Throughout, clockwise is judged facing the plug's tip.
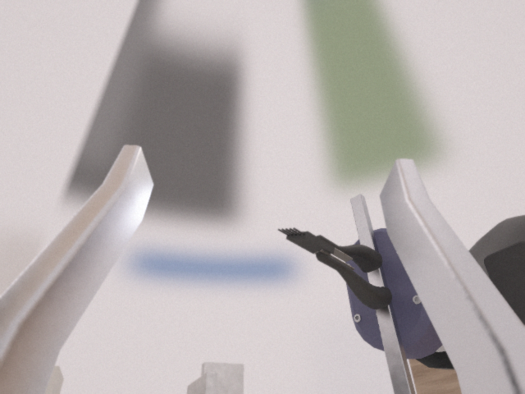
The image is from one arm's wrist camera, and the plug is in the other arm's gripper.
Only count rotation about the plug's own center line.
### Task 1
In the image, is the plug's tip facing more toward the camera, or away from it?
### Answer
Toward

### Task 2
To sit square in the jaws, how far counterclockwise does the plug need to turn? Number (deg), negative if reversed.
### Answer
22.4

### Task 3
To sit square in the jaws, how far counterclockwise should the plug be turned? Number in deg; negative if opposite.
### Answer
22.4
